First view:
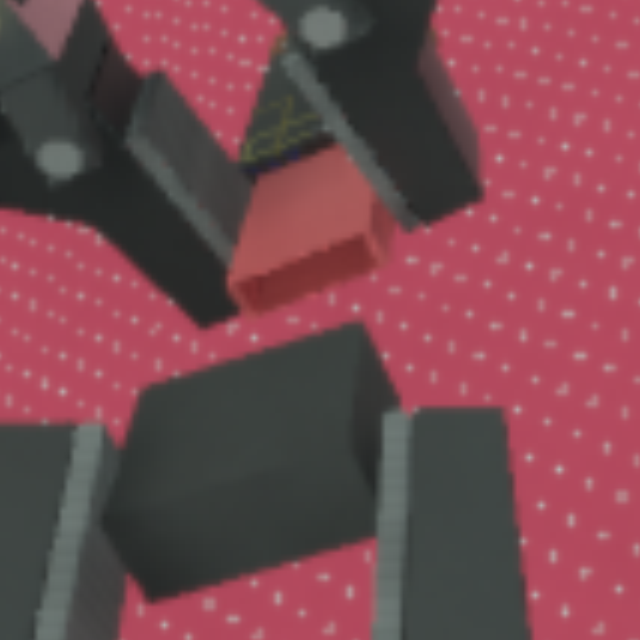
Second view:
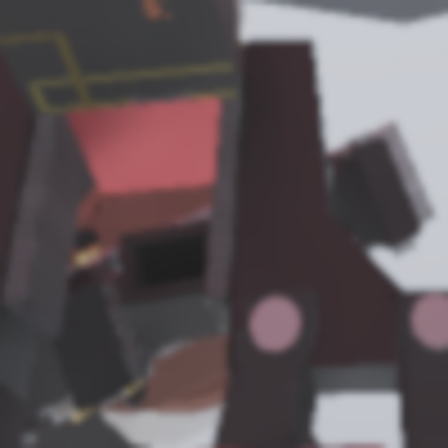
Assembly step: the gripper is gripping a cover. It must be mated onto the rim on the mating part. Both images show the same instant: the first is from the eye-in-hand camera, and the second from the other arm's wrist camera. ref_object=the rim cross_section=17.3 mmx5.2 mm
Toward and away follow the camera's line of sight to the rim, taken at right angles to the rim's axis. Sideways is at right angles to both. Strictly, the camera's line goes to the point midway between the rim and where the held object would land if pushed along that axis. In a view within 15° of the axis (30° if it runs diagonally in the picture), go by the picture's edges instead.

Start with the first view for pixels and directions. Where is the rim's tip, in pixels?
[307, 275]

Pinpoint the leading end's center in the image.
[272, 391]

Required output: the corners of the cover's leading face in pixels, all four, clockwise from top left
[141, 384], [362, 315], [401, 397], [185, 463]

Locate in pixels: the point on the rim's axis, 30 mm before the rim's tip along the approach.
[269, 462]

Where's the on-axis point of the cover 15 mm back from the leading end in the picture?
[250, 507]

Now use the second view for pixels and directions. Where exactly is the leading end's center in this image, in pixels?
[198, 255]

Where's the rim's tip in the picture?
[173, 167]

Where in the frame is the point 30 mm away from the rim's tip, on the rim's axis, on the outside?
[206, 264]

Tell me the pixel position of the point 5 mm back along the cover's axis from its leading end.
[203, 269]

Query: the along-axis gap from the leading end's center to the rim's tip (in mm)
22.2 mm

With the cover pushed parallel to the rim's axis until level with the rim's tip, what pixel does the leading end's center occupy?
[173, 181]

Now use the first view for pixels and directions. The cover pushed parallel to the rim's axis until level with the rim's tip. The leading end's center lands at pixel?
[300, 261]

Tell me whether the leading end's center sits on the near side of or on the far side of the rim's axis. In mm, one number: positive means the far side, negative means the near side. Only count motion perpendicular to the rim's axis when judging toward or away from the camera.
-1.6

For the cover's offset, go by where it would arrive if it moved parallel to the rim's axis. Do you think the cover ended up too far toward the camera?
Yes

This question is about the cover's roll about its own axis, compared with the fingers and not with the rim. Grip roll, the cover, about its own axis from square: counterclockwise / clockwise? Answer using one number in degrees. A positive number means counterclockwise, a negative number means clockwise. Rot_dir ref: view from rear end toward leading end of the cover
17

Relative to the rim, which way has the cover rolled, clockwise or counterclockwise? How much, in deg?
Clockwise, 5 deg

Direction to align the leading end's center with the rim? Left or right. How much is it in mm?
Right, 1.1 mm
